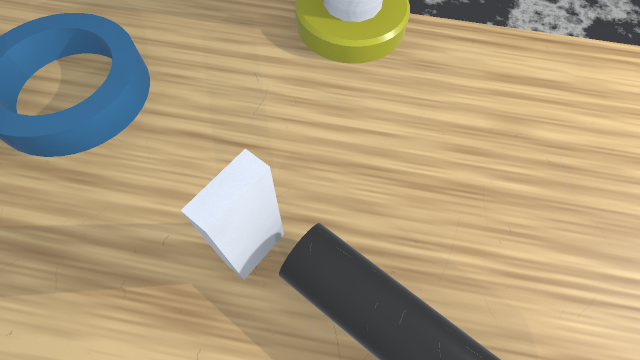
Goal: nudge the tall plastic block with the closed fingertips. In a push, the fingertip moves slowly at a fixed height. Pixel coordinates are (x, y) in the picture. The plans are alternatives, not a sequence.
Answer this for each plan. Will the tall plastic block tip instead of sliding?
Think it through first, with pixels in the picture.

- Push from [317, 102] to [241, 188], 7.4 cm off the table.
Center of mass: [244, 225]
The push is 7.4 cm up, and the edge of the base is 1.7 cm past the center of mass.
Tipping takes table friction over about 0.2, and most tables have more.
Answer: Yes.

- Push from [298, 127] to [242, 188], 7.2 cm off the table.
Center of mass: [244, 225]
The push is 7.2 cm up, and the edge of the base is 1.7 cm past the center of mass.
Tipping takes table friction over about 0.2, and most tables have more.
Answer: Yes.
